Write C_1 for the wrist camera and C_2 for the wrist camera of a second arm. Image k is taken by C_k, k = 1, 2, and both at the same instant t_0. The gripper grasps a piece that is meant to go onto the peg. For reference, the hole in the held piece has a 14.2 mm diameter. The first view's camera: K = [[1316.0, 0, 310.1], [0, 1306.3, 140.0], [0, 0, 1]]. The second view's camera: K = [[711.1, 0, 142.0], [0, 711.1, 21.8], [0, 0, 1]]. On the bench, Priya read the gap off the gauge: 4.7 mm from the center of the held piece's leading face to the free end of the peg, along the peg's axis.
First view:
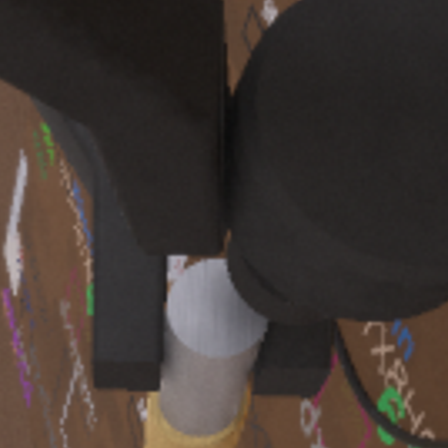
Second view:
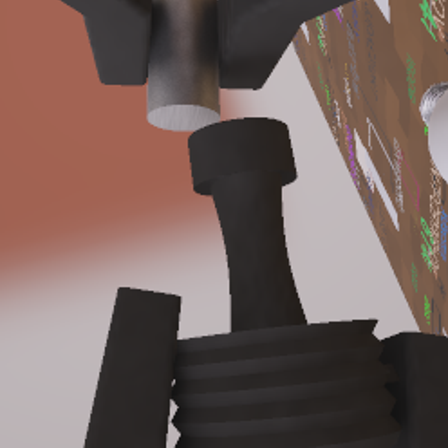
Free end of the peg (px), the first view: (218, 307)
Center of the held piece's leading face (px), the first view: (292, 260)
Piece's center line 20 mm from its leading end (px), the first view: (331, 211)
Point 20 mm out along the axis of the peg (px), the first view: (229, 256)
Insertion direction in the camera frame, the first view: [-0.13, 0.42, 0.90]
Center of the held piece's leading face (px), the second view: (237, 133)
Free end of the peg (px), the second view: (183, 118)
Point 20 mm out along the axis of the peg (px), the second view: (183, 225)
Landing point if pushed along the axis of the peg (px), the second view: (236, 109)
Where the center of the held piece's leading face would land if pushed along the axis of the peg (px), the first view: (288, 271)
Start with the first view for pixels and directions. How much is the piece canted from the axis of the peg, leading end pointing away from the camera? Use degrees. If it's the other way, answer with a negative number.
1
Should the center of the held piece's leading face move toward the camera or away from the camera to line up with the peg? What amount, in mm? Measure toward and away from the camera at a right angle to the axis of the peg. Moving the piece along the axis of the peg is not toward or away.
7.5 mm toward
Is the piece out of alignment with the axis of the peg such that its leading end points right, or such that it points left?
Left
